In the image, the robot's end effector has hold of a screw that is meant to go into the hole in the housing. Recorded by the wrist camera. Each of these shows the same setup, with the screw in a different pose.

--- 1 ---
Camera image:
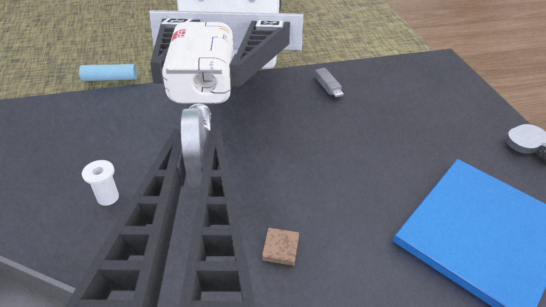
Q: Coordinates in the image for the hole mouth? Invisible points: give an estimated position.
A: [204, 84]
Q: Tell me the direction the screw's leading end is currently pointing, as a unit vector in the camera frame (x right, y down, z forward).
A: [-0.09, -0.64, 0.77]
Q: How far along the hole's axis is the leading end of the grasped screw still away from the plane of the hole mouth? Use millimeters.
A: 25 mm

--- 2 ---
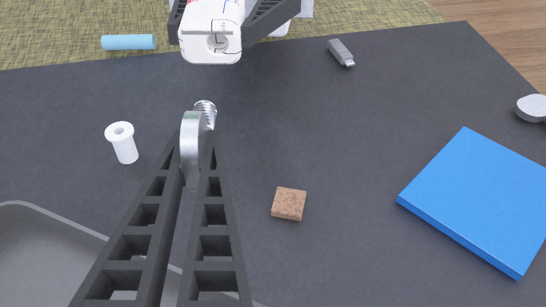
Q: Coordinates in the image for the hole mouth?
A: [217, 44]
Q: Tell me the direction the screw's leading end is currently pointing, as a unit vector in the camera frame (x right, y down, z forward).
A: [0.01, -0.72, 0.69]
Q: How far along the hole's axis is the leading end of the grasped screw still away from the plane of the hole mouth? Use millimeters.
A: 49 mm

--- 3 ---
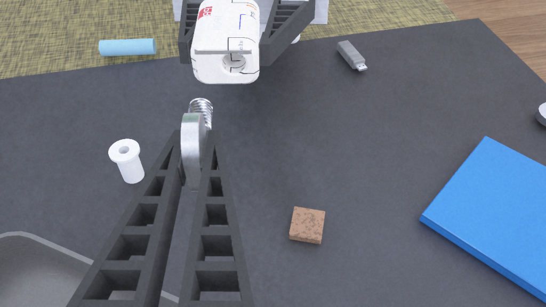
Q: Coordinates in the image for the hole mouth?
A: [233, 64]
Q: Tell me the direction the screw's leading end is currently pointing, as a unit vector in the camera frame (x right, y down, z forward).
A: [-0.05, -0.77, 0.63]
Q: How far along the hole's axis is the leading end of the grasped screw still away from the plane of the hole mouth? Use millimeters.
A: 27 mm

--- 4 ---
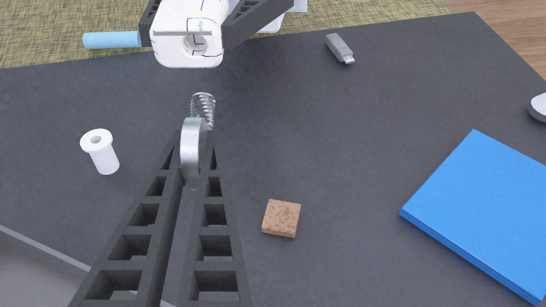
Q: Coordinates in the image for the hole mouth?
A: [194, 46]
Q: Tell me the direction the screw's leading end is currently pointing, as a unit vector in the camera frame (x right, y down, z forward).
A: [0.01, -0.90, 0.44]
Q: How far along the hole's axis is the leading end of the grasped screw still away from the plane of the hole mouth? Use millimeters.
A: 28 mm

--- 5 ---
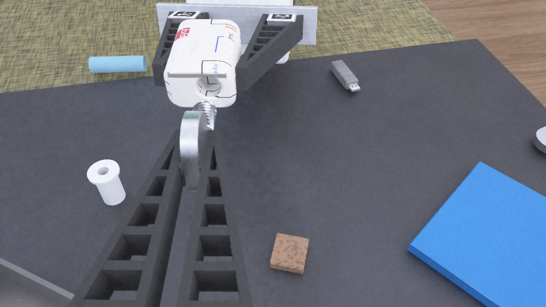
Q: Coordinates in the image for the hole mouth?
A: [208, 88]
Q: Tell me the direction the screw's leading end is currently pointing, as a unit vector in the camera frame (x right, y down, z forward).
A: [0.00, -0.72, 0.69]
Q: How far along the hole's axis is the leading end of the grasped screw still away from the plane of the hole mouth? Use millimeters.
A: 14 mm

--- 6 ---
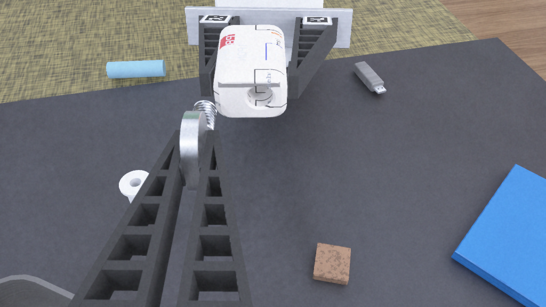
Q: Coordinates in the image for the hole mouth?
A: [260, 97]
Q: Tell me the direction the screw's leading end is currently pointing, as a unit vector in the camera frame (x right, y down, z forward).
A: [0.01, -0.72, 0.69]
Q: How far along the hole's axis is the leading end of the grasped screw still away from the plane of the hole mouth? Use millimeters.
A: 4 mm

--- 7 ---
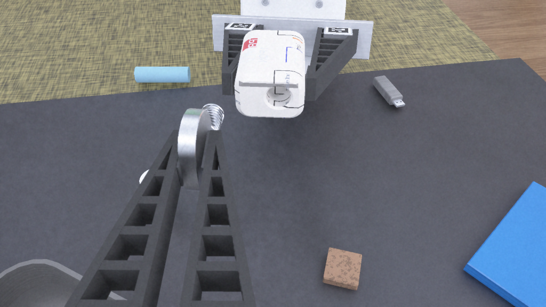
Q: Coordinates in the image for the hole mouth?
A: [278, 98]
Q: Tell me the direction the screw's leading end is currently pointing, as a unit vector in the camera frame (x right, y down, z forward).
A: [0.12, -0.64, 0.76]
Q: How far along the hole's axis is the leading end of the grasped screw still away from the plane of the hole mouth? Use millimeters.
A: 12 mm

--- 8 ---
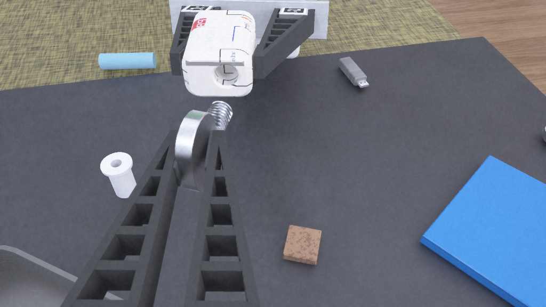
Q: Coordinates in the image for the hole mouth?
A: [226, 76]
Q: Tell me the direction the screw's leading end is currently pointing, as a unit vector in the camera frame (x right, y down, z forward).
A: [0.27, -0.70, 0.66]
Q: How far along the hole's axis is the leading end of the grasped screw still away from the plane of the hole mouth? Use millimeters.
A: 20 mm
